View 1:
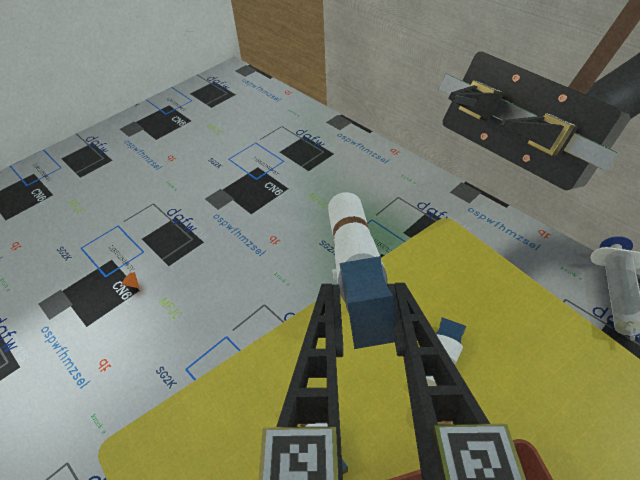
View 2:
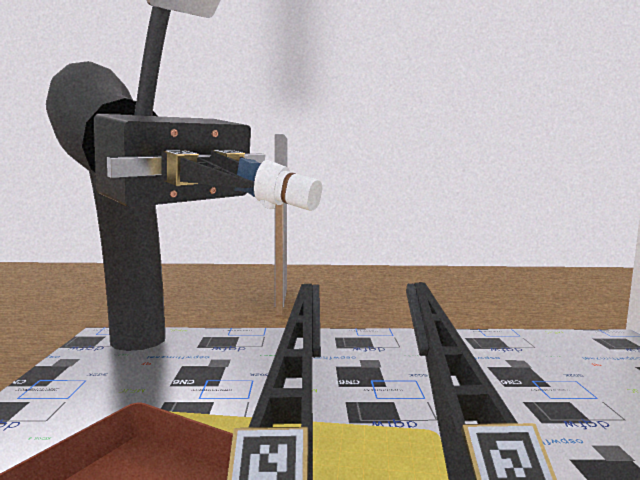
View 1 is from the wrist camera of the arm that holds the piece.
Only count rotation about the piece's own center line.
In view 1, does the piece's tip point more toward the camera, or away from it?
Away

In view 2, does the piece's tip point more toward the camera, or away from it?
Toward

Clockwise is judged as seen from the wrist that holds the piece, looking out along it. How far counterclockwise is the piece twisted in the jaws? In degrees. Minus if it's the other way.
8

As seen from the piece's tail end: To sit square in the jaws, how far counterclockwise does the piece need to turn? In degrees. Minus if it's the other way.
-8
